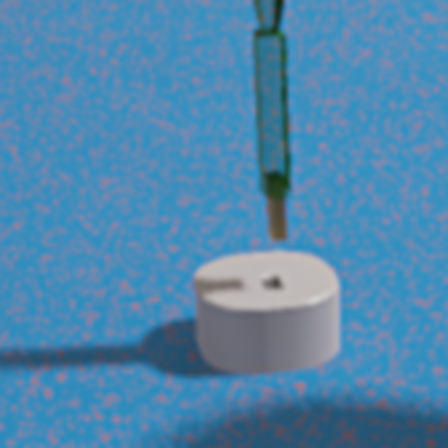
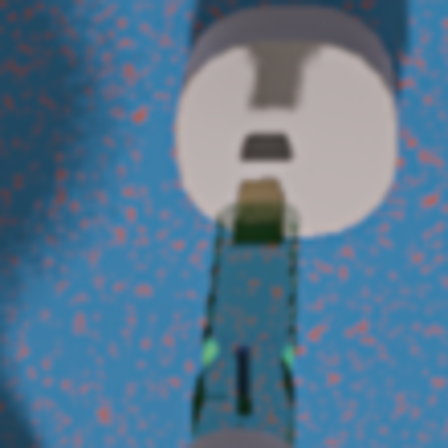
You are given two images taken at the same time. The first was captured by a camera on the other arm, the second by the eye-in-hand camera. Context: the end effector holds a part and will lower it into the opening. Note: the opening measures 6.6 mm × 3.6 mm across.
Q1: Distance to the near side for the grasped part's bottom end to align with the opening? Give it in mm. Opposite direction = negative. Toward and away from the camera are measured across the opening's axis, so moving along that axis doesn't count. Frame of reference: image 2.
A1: +1.3
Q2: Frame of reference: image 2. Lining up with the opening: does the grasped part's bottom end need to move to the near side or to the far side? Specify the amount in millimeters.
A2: Near side, 1.3 mm
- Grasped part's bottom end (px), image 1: x=277, y=237
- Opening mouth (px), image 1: x=271, y=282
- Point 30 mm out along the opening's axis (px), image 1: x=265, y=122
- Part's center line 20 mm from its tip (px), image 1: x=272, y=128
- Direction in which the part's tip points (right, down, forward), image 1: [0.06, 0.93, 0.37]
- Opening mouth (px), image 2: x=266, y=147
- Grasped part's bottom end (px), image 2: x=260, y=188
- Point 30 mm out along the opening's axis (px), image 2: x=257, y=266
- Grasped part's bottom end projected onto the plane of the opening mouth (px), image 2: x=263, y=157
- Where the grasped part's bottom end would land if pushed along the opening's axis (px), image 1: x=278, y=282
